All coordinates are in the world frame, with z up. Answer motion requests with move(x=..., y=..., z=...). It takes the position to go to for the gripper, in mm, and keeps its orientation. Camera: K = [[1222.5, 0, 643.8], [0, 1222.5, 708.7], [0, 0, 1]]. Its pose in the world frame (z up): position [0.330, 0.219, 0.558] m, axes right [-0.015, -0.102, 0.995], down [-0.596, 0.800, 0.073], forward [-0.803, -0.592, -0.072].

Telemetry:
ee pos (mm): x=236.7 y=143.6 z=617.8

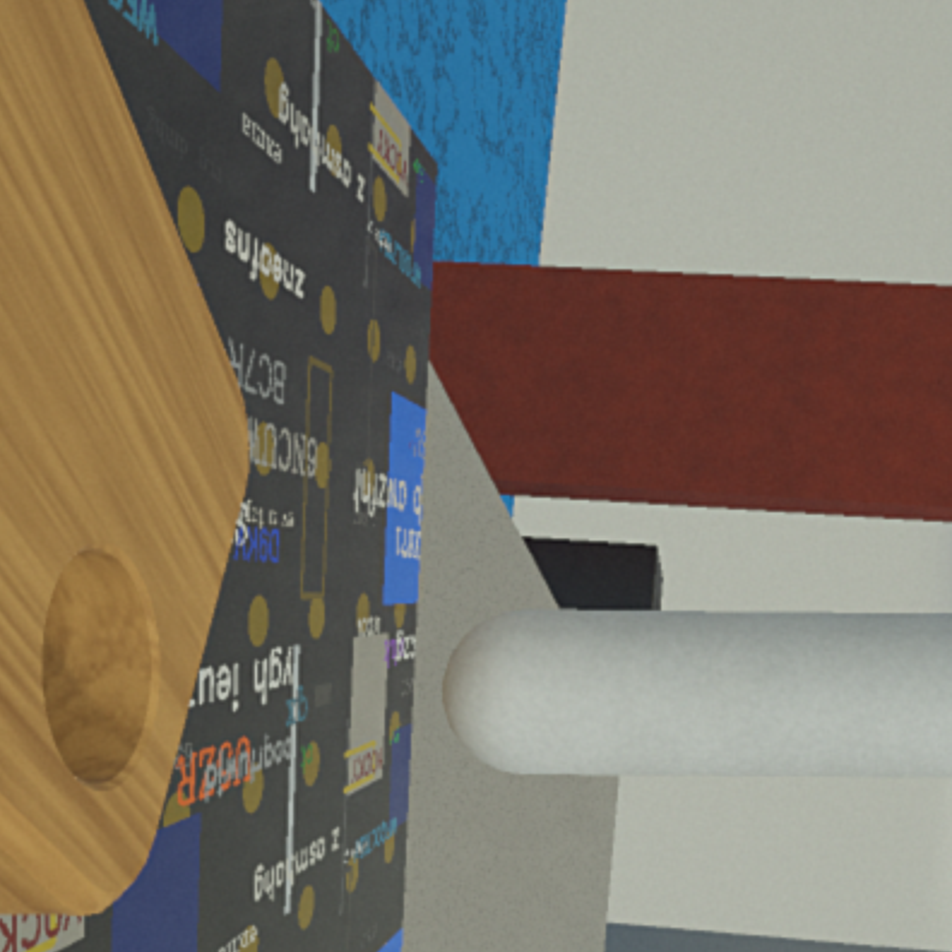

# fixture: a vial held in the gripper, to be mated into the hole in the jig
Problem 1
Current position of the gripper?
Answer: x=236.7 y=143.6 z=617.8
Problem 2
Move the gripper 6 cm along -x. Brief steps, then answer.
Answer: Now at x=236.7 y=143.6 z=617.8
Move by x=-60.0 y=0.0 z=0.0
x: 236.7 - 60.0 = 176.7
y: 143.6 + 0.0 = 143.6
z: 617.8 + 0.0 = 617.8
=> move(x=176.7, y=143.6, z=617.8)
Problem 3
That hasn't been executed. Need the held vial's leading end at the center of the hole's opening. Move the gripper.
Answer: move(x=256.2, y=158.1, z=599.6)
